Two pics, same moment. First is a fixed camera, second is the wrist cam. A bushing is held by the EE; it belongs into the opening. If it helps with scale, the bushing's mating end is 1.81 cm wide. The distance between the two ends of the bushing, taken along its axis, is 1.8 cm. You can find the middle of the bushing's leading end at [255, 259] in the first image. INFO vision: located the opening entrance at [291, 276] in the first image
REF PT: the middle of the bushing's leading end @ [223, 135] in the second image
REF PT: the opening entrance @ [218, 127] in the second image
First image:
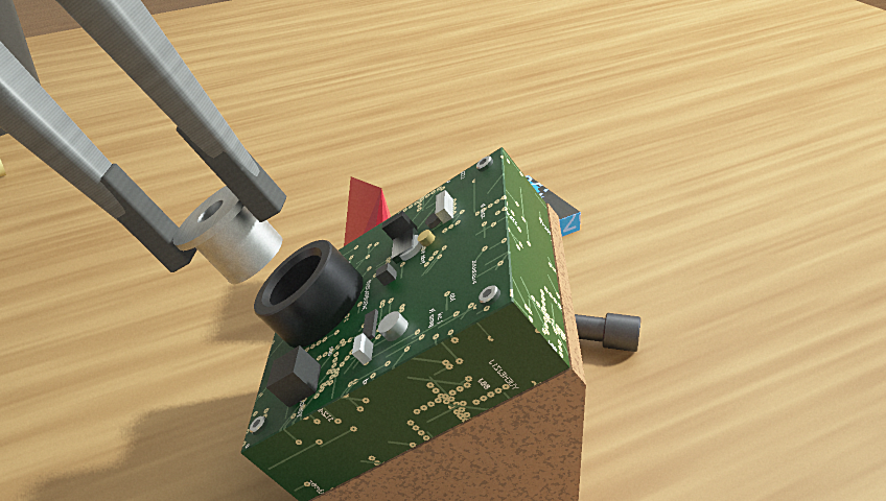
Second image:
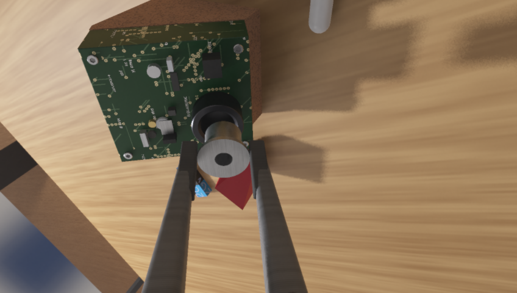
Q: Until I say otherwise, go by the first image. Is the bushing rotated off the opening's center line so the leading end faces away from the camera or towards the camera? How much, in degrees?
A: away, 1°
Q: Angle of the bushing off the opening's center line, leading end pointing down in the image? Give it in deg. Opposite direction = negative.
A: 2
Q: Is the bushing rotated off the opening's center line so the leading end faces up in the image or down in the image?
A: down
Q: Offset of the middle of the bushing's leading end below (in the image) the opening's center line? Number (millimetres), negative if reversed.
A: 3.5
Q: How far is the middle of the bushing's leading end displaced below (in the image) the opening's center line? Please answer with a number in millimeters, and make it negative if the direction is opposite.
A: 3.5
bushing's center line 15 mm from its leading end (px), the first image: [217, 218]
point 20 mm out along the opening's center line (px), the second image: [219, 151]
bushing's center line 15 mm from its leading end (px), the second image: [223, 155]
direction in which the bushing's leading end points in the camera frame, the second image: [-0.09, -0.65, 0.75]
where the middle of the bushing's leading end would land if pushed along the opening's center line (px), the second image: [222, 123]
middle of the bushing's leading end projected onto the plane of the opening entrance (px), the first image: [282, 286]
